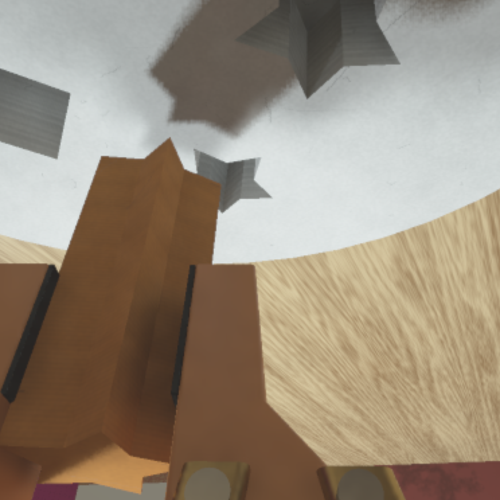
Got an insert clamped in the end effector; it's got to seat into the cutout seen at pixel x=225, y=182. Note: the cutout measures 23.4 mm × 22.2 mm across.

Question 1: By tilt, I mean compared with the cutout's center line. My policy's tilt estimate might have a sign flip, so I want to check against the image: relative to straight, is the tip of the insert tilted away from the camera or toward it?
The tip is tilted away from the camera.
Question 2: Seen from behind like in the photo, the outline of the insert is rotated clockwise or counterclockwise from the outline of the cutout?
counterclockwise
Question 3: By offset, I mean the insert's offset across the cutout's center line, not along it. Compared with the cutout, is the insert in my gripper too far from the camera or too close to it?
It's too close to the camera.
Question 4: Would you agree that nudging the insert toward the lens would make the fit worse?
Yes
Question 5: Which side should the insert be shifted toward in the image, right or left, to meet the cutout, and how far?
Right, 13 mm
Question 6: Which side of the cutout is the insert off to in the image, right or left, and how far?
Left, 13 mm
